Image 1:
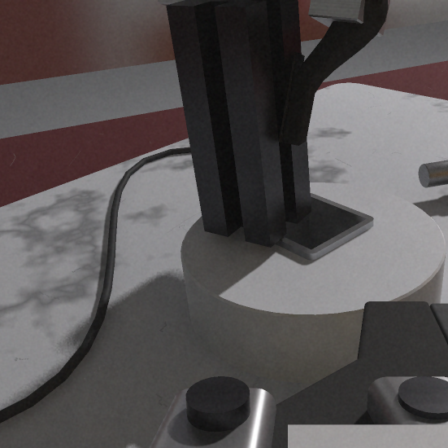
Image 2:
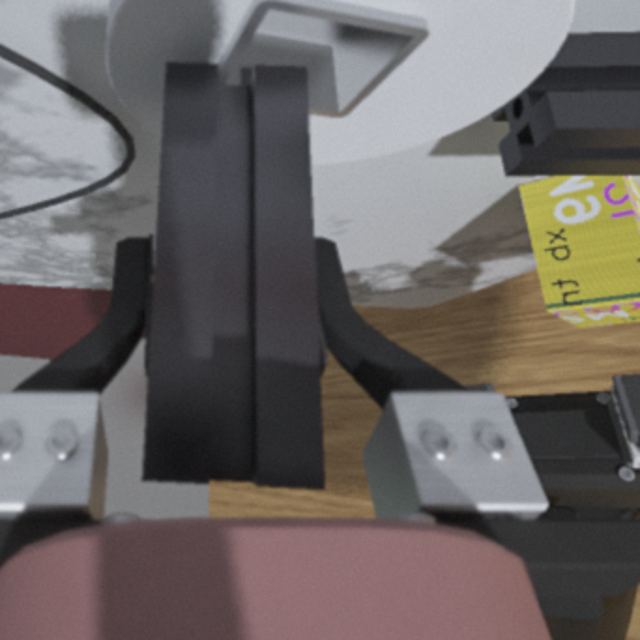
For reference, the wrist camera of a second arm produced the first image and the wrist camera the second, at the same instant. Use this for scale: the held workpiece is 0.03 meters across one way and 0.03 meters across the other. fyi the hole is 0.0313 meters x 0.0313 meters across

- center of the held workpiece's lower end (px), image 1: (258, 221)
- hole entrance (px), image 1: (309, 220)
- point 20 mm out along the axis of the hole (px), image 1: (308, 173)
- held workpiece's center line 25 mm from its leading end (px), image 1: (251, 160)
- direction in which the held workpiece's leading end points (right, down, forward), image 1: [0.07, 0.86, 0.51]
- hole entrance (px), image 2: (308, 67)
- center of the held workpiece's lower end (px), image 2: (230, 99)
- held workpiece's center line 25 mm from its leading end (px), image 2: (229, 199)
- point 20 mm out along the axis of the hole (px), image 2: (315, 149)
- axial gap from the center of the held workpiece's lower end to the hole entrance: 1 mm
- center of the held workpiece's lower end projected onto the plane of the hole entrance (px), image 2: (230, 94)
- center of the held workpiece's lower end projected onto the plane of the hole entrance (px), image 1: (259, 224)
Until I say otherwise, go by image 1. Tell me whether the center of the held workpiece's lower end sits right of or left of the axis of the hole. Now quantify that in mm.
left, 20 mm
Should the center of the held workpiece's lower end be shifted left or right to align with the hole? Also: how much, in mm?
right, 20 mm
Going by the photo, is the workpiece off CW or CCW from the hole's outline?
It's off 15° CCW.
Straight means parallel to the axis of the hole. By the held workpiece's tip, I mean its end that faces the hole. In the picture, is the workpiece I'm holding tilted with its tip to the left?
No
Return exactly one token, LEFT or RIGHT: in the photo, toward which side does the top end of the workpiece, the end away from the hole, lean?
LEFT
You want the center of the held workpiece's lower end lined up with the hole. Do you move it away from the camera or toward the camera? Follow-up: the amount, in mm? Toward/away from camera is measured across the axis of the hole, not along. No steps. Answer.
away, 1 mm
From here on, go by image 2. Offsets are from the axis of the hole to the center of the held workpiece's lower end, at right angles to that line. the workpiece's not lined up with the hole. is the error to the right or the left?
to the left
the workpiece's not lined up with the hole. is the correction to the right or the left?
to the right
